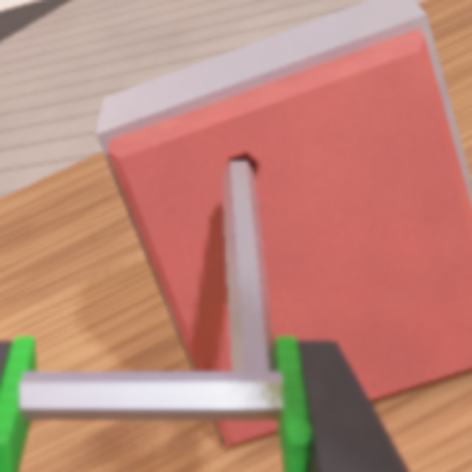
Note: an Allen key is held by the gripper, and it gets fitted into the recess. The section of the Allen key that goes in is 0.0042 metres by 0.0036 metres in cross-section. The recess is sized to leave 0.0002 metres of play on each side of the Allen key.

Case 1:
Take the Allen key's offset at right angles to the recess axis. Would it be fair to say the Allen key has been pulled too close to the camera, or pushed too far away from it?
pulled
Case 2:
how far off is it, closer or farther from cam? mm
closer, 2.7 mm
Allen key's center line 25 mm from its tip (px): (244, 248)
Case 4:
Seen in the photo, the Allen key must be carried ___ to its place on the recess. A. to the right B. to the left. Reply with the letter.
A
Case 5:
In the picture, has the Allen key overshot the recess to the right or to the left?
It has overshot to the left.
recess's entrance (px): (243, 170)
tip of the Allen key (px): (238, 174)
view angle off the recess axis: 17°
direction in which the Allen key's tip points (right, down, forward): [0.00, -0.49, 0.87]
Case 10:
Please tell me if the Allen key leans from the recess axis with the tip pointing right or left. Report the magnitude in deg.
1° right
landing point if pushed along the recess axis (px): (235, 152)
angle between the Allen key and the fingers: 0°
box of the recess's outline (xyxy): [227, 155, 258, 185]
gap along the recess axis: 10.3 mm
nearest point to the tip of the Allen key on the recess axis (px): (246, 193)
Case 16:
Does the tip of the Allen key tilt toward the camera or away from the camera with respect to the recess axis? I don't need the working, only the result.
toward
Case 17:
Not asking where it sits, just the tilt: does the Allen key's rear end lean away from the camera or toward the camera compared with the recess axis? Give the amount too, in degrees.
2° away
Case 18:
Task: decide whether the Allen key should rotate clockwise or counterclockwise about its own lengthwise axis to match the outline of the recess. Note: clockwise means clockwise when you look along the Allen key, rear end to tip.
counterclockwise
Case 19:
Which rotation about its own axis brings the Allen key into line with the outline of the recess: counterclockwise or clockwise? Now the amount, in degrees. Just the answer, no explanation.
20° counterclockwise
